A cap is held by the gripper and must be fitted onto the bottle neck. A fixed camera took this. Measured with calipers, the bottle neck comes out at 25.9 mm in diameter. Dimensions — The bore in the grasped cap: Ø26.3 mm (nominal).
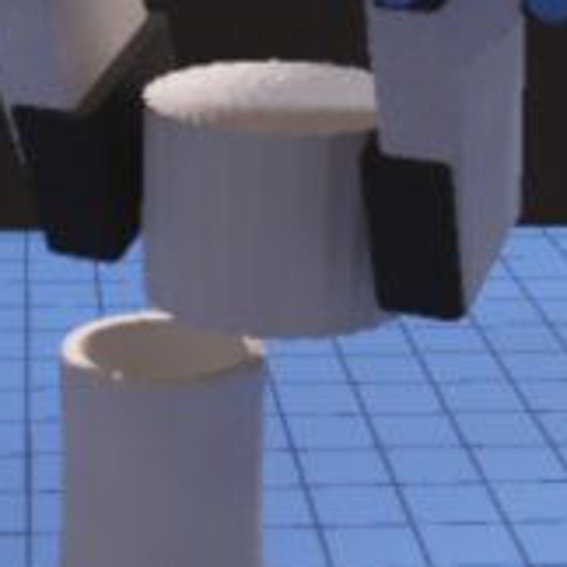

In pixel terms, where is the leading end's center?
[277, 290]
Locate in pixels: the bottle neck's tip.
[163, 346]
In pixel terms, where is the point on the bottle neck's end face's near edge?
[159, 383]
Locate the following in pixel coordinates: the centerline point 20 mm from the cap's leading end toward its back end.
[283, 126]
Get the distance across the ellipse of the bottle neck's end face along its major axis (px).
198 px
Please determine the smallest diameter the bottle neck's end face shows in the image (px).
70 px
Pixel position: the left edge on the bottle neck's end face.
[64, 344]
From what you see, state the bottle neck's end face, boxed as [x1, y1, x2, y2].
[64, 313, 261, 383]
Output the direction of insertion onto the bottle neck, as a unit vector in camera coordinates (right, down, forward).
[-0.02, 0.92, 0.39]
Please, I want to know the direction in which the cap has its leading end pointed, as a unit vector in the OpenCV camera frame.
[-0.02, 0.91, 0.41]
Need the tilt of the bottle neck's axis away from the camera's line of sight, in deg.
69 degrees
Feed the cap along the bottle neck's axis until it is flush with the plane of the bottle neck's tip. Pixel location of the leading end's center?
[274, 377]
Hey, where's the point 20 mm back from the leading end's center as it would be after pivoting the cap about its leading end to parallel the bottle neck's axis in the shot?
[283, 124]
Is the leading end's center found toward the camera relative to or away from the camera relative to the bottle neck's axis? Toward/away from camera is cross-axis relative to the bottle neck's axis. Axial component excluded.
Toward
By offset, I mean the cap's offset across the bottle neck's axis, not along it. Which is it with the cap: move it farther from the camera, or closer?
Move it farther from the camera, 9.9 mm.
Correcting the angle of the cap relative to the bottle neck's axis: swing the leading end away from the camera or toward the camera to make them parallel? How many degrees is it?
Toward, 2 degrees
